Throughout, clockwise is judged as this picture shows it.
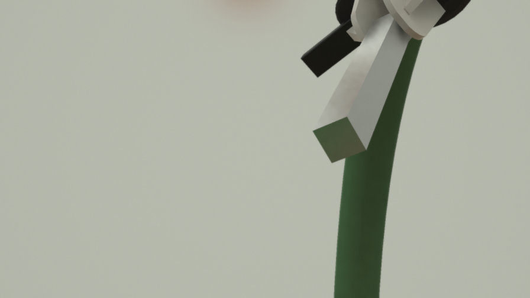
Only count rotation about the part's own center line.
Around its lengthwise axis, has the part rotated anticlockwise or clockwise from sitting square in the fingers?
clockwise
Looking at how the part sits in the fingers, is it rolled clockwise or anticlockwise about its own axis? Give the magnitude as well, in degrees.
clockwise, 12°
